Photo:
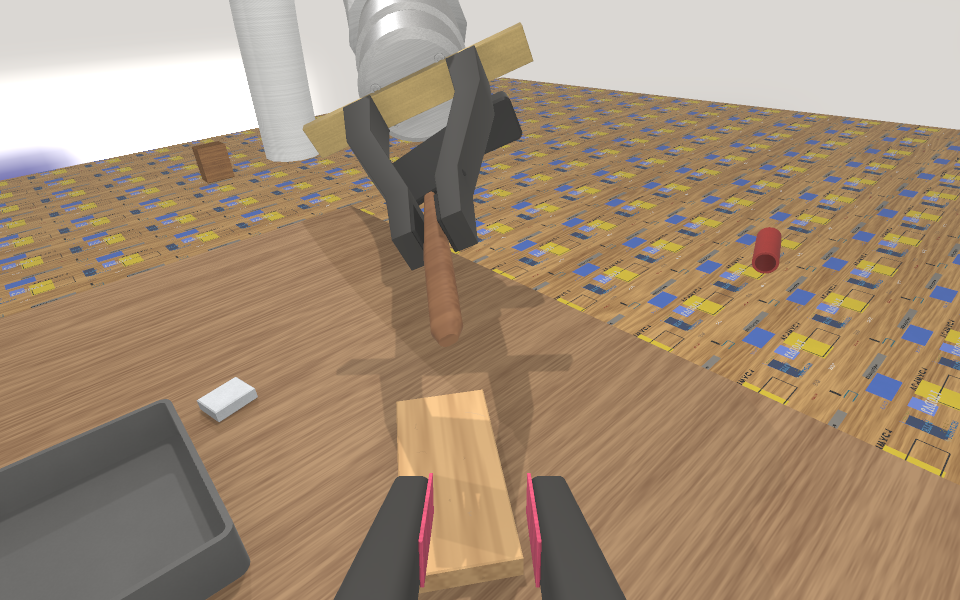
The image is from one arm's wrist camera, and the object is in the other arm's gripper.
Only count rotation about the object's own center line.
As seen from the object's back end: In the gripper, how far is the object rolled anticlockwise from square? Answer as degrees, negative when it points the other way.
-10
